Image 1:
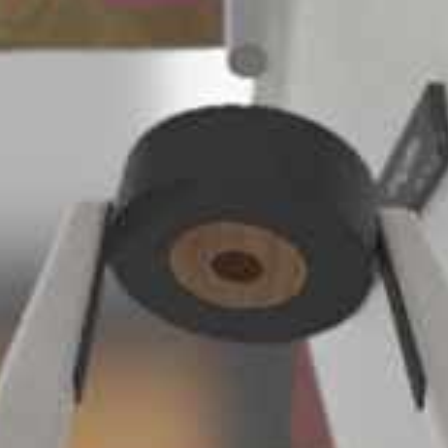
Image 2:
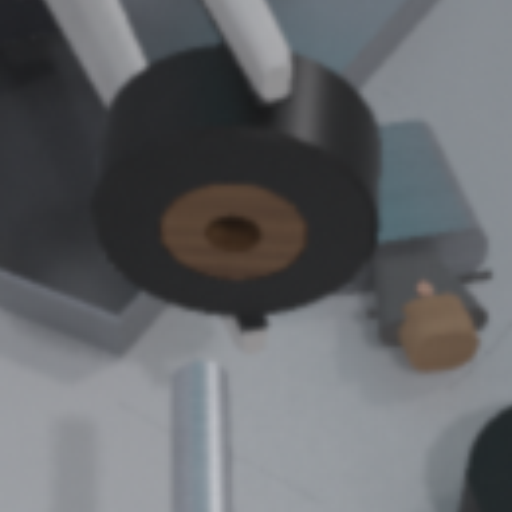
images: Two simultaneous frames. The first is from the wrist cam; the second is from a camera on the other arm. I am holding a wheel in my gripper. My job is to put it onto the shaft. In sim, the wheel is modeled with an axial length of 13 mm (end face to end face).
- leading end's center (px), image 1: (249, 191)
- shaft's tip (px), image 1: (247, 62)
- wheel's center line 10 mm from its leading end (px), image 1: (240, 247)
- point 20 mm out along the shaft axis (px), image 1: (249, 150)
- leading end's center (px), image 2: (233, 234)
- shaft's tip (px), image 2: (199, 380)
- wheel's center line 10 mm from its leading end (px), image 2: (238, 171)
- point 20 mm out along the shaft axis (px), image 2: (197, 254)
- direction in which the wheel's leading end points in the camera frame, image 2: [-0.09, 0.90, -0.43]
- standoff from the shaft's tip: 23.7 mm
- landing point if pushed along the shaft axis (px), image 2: (238, 381)
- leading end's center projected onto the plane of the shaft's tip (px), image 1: (247, 85)
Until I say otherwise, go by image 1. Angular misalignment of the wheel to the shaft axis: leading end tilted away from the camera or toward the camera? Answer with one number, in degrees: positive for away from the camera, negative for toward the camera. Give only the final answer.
-5
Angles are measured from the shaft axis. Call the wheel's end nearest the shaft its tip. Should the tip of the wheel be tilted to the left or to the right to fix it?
The tip should be tilted to the left.
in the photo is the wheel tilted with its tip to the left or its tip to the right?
right
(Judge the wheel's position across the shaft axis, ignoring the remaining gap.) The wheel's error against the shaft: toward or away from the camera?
Away
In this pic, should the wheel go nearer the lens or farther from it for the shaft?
Nearer
